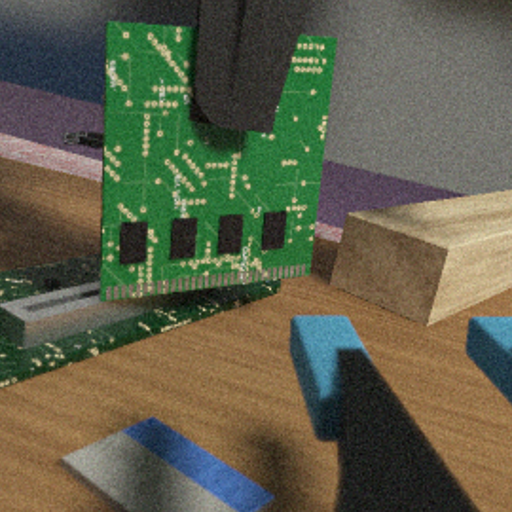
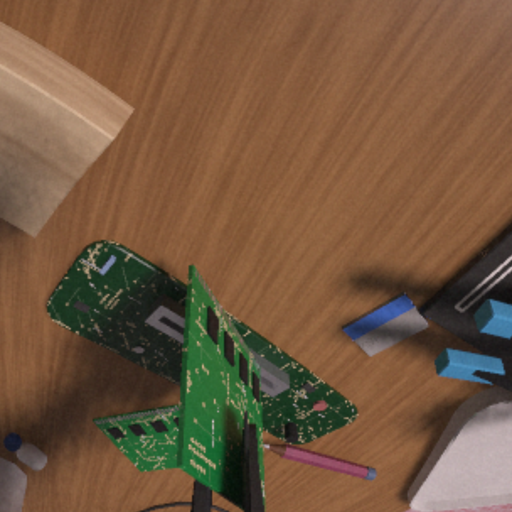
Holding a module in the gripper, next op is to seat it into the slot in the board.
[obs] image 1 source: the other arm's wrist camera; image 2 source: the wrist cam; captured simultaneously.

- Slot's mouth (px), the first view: x=124, y=285
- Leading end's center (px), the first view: x=212, y=286
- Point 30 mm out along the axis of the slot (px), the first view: x=140, y=181
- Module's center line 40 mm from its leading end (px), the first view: x=222, y=144
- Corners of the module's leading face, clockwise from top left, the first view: x=103, y=299, x=303, y=274, x=306, y=276, x=105, y=301
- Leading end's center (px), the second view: x=229, y=322
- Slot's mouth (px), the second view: x=224, y=356
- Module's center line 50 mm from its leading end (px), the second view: x=230, y=444
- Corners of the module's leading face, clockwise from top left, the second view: x=190, y=267, x=194, y=265, x=258, y=364, x=255, y=365
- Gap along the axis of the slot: 3.9 mm
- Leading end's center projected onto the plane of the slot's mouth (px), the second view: x=229, y=315
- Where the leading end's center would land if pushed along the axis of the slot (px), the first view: x=209, y=299
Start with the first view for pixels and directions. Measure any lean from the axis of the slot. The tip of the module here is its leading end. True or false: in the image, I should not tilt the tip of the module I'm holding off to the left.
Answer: False
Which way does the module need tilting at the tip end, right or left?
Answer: Left
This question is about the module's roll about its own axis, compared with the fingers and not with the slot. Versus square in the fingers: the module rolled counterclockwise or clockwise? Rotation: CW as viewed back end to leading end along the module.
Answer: Counterclockwise
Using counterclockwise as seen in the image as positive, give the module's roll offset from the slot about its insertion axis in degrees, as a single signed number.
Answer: -24.3
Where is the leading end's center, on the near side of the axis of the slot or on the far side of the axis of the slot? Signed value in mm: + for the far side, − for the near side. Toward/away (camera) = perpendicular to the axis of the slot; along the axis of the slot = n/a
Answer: -0.4
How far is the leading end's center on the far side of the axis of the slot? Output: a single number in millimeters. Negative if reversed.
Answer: -0.4
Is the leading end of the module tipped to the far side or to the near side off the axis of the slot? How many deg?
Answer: Far side, 0.7°
